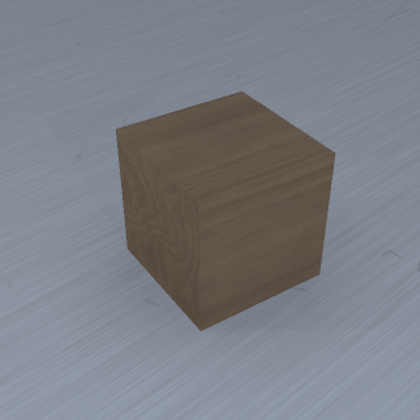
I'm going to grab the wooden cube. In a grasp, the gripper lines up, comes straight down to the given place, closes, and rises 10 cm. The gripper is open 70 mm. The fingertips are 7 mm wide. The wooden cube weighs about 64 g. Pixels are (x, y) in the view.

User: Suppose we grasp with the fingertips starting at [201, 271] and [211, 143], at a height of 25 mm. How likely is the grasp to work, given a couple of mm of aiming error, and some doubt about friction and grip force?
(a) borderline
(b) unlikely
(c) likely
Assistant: a
